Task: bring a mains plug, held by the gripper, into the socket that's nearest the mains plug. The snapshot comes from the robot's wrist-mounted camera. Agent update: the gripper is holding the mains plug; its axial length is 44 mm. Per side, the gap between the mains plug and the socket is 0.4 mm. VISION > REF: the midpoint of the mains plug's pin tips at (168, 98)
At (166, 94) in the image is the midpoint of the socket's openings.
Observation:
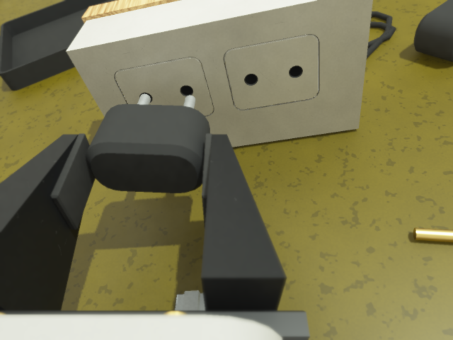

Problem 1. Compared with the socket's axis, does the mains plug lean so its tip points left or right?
right
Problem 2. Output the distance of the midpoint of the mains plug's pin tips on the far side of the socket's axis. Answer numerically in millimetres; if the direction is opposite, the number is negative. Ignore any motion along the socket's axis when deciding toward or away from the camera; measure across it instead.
-4.3
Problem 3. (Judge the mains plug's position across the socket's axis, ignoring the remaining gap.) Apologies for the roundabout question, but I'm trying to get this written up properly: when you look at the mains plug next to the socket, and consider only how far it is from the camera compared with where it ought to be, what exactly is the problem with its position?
It's too close to the camera
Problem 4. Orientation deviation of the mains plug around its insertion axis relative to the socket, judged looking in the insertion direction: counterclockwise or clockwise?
clockwise
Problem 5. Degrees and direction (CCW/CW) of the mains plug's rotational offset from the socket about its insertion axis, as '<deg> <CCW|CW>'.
11.4 CW
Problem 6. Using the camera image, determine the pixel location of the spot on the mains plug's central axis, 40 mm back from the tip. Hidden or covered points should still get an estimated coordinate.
(147, 165)
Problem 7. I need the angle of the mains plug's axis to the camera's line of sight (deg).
35.7°
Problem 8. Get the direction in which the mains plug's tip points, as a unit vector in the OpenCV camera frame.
[0.05, -0.71, 0.70]
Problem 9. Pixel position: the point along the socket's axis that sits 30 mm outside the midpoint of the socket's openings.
(156, 139)
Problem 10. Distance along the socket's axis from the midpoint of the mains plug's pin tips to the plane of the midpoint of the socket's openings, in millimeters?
8.4 mm
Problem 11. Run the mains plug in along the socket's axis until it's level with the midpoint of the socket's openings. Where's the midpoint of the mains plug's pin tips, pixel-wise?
(170, 87)
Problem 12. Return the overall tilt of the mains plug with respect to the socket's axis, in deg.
3.3°
